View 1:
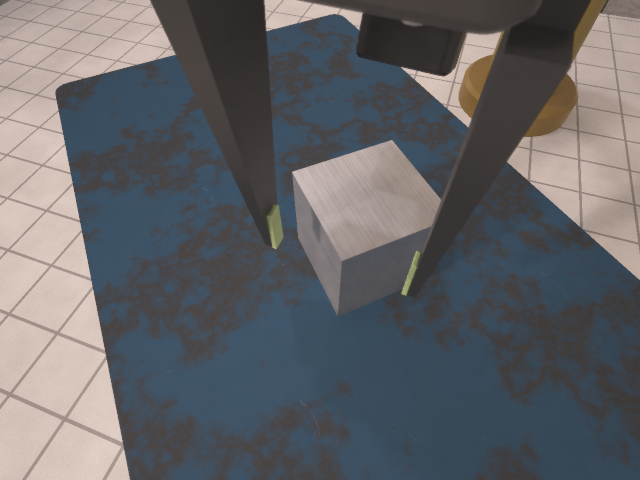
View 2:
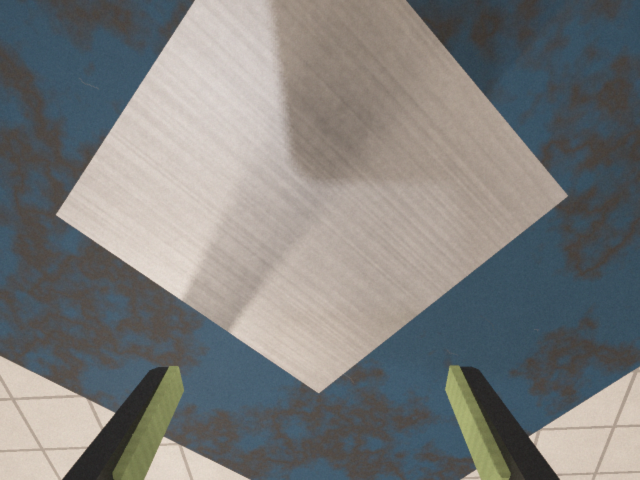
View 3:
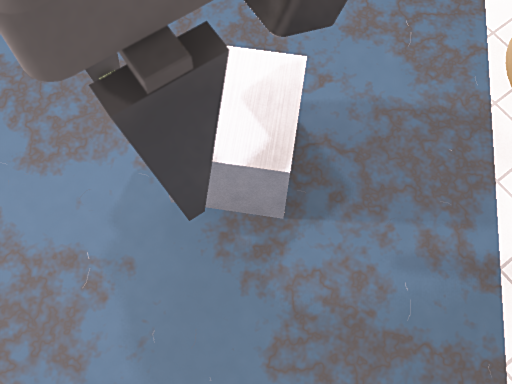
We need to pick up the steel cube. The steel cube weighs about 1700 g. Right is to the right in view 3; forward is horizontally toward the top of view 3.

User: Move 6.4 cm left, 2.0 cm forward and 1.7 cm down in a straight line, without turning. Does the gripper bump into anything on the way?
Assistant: No.
